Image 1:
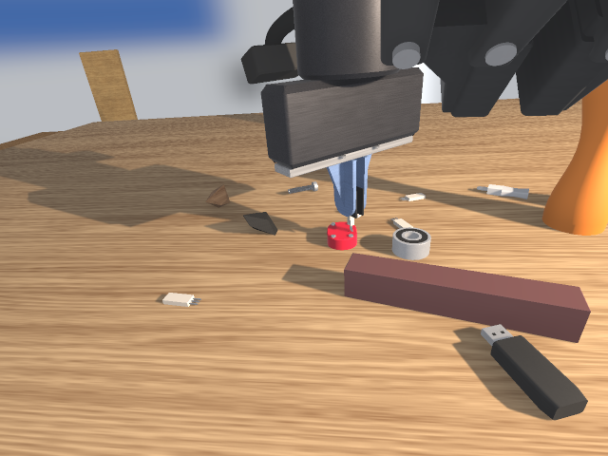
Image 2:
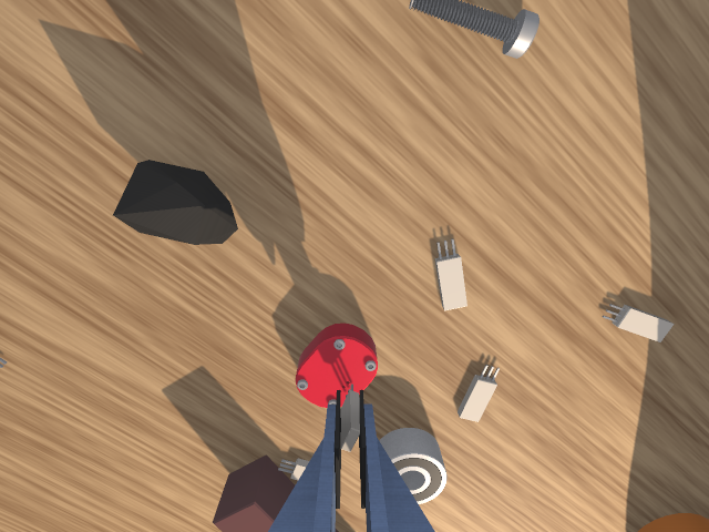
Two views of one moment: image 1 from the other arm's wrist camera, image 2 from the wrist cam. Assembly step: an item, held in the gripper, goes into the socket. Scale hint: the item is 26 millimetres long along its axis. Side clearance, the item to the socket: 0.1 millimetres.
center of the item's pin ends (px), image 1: (351, 230)
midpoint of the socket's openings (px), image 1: (348, 231)
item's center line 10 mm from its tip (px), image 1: (350, 219)
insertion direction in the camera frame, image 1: [0.07, 0.88, 0.46]
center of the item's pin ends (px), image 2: (349, 390)
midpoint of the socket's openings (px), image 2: (343, 387)
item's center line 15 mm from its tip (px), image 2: (350, 416)
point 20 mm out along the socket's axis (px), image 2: (342, 426)
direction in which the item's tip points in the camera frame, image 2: [-0.03, -0.28, 0.96]
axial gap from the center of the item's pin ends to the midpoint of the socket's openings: 1 mm
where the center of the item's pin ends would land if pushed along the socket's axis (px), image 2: (349, 389)
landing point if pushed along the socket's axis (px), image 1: (351, 231)

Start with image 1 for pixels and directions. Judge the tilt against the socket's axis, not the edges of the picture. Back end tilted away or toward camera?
away

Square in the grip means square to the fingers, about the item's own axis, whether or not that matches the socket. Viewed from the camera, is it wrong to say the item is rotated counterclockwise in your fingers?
Yes

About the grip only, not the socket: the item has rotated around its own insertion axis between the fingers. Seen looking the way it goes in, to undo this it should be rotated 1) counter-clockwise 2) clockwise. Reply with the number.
1

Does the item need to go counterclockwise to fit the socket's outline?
No

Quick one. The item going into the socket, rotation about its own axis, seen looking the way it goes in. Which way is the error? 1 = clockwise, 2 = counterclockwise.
2

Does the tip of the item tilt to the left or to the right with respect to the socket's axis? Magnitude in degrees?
2° right

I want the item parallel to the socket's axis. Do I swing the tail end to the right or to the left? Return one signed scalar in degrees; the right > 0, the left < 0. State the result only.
2

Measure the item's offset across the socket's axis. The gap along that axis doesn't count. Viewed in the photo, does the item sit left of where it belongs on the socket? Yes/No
No

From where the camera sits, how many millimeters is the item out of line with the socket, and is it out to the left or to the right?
2 mm, to the right

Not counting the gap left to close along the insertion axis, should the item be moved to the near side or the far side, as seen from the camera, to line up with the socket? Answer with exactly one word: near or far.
near
